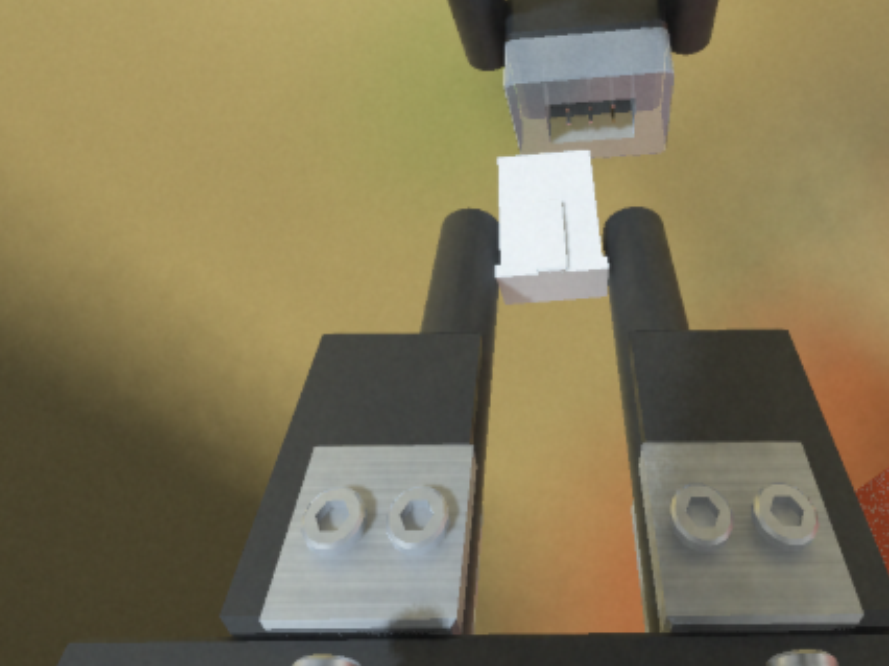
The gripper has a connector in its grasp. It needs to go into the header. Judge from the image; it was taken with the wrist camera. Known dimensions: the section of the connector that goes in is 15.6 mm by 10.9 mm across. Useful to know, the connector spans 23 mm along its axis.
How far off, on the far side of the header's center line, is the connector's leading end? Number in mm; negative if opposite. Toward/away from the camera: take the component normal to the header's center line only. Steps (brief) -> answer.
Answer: Leading end at (545, 170), header at (590, 121)
Gap along the axis ≈ 10.1 mm
Pushed straight in, it lands at (545, 125)
Its miss has a component of 1.7 px further from the camera
Scale that way ≈ 3.35 px/mm
Offset = 1.7 / 3.35 = 0.5 mm
Final answer: 0.5
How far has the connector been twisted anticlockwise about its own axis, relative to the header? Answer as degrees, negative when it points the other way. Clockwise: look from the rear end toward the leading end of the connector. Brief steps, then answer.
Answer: Across its leading end, its midline runs from (502, 174) to (589, 166)
Matched to the header, that would run from (502, 175) to (589, 165)
So it's rolled about 2° clockwise
Final answer: -2
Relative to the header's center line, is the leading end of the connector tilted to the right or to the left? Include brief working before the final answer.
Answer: Leading end at (545, 170)
20 mm back along its center line: (552, 272)
If it were straight, that would be at (546, 273)
The difference has a component of 6.5 px to the right
At about 6.17 px/mm, that's 6.5 / 6.17 = 1.1 mm
Its rear end leans asin(1.1 / 20) = 3° that way, so its leading end points to the left
Final answer: left
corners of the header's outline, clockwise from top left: (544, 105), (635, 98), (634, 137), (550, 143)
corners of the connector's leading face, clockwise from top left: (498, 156), (589, 148), (589, 183), (505, 190)
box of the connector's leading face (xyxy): [498, 148, 589, 190]
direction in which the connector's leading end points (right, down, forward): [-0.06, -0.86, 0.50]
